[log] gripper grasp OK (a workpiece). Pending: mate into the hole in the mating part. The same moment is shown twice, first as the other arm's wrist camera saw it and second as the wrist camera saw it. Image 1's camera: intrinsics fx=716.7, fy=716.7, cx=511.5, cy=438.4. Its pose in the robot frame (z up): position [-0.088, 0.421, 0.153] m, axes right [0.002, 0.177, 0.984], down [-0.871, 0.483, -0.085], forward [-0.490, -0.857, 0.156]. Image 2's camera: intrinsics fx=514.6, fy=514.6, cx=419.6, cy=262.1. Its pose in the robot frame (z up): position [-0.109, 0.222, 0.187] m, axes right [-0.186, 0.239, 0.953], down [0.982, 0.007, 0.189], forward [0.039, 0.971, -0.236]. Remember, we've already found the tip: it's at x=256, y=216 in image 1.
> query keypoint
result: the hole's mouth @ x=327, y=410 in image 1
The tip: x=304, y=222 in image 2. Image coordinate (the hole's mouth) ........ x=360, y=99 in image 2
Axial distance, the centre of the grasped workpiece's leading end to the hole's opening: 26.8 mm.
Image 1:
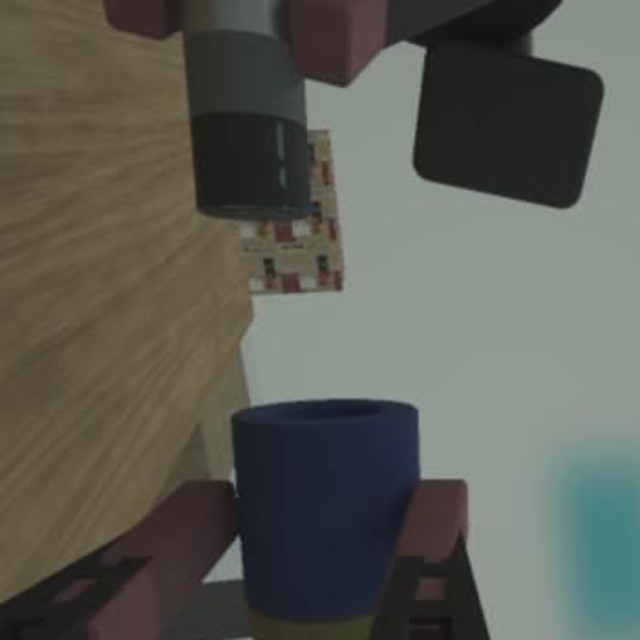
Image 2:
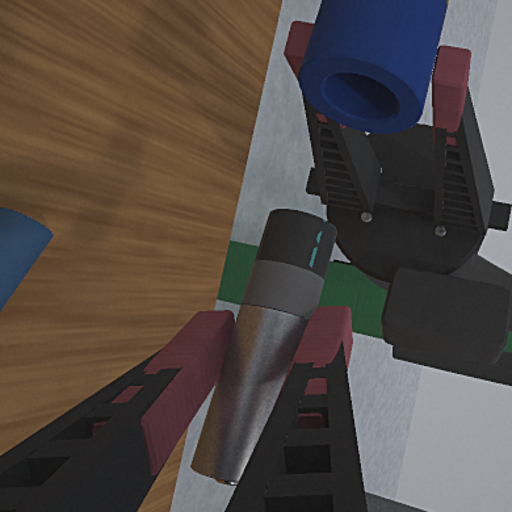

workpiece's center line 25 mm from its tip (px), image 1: x=242, y=7
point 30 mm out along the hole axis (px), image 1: x=316, y=197
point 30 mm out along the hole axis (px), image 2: x=323, y=231
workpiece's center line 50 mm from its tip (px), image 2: x=230, y=475
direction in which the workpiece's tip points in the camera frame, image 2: [0.20, -0.94, 0.28]
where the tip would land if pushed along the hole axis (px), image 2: x=336, y=111
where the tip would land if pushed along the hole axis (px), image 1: x=269, y=417
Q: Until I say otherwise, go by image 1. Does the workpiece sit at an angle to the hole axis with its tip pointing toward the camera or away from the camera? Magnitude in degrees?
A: 0°
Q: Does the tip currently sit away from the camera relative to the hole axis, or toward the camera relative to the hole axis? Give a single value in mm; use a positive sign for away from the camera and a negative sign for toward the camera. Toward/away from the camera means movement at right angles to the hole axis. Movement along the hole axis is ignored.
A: -4
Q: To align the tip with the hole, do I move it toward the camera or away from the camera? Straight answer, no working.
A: away
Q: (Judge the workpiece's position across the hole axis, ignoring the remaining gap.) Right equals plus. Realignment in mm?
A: 8 mm
